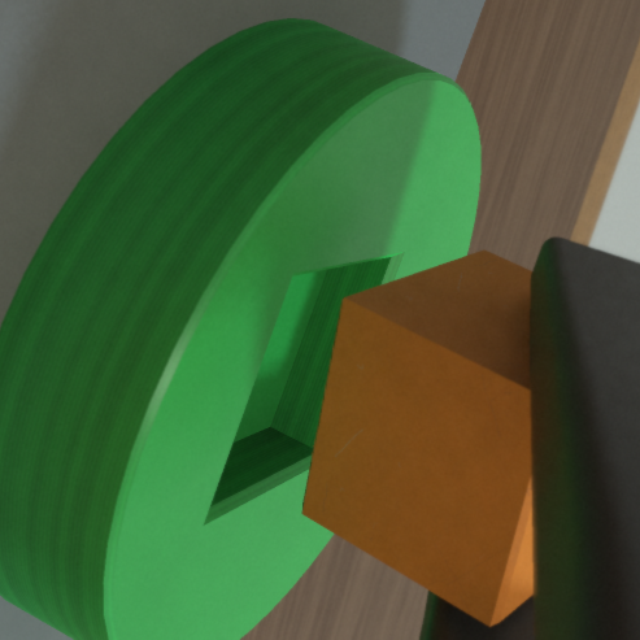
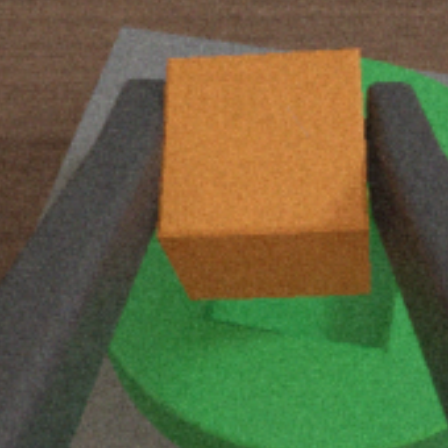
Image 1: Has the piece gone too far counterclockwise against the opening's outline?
Yes
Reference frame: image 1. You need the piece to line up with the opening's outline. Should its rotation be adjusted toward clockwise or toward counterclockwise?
It should be adjusted toward clockwise.
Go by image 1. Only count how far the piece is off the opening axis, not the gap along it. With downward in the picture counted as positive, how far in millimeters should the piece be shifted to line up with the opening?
+5 mm
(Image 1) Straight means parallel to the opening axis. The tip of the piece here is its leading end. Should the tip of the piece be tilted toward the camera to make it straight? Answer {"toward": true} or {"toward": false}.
{"toward": true}
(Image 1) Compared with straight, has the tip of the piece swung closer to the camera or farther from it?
farther
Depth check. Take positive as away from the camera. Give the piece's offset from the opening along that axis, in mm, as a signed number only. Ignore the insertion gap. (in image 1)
-1
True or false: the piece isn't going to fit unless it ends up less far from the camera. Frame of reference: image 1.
False
